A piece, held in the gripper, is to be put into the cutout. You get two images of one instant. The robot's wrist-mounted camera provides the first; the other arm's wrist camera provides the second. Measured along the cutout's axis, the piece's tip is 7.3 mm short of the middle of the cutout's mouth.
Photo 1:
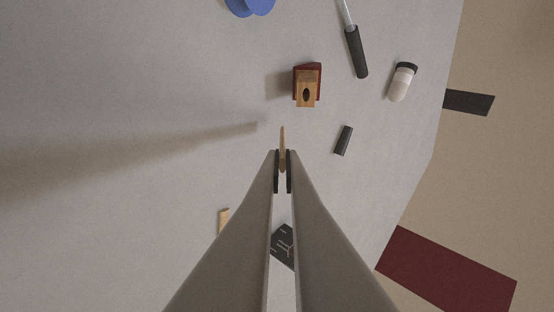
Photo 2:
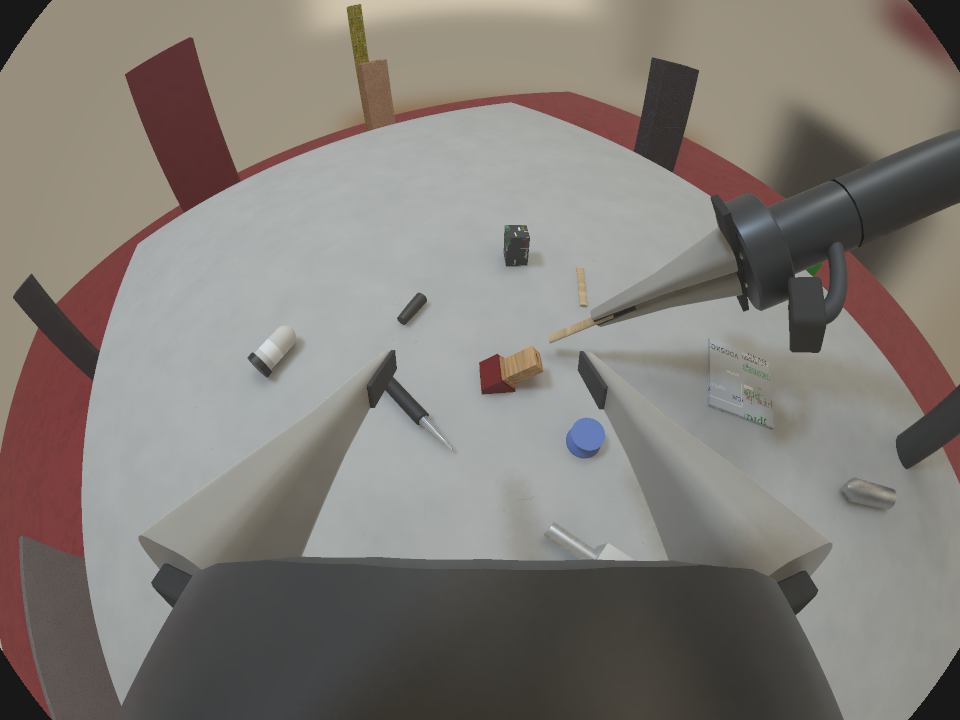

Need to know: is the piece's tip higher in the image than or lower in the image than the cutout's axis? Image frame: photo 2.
Higher
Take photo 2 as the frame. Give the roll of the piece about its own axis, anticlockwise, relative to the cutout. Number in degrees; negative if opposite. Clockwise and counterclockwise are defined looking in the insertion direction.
0
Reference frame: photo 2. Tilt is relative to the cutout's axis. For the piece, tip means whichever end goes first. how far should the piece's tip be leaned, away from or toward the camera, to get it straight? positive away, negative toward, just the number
-9°
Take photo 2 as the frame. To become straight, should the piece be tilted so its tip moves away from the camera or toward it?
It should be tilted so its tip moves toward the camera.
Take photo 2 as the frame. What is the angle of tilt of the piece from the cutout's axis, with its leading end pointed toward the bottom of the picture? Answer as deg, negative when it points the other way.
-3
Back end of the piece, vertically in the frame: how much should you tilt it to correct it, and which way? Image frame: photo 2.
3°, up
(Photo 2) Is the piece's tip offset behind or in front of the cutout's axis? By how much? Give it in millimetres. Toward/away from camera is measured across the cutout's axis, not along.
Behind, 27.8 mm
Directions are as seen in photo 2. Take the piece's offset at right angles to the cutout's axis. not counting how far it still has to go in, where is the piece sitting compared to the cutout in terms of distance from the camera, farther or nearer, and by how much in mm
farther, 27.8 mm
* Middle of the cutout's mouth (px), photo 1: (306, 94)
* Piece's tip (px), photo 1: (282, 131)
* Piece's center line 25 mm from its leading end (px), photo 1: (282, 143)
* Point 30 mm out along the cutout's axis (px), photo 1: (305, 109)
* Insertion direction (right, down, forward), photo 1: [0.11, -0.49, 0.86]
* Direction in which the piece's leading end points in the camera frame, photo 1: [0.02, -0.38, 0.92]
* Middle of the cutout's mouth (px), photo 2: (538, 358)
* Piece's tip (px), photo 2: (549, 339)
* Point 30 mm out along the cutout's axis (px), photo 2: (572, 343)
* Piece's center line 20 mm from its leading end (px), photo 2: (569, 330)
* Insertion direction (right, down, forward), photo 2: [-0.80, 0.39, 0.46]
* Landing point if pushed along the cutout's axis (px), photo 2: (541, 342)
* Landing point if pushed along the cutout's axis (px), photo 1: (283, 127)
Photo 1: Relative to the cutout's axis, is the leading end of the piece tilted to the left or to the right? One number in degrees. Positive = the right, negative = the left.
-4
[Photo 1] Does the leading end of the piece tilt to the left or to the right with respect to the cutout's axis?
Left
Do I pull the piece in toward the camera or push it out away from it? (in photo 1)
Pull it in toward the camera, 27.0 mm.
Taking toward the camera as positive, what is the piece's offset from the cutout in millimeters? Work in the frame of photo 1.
-27.0 mm
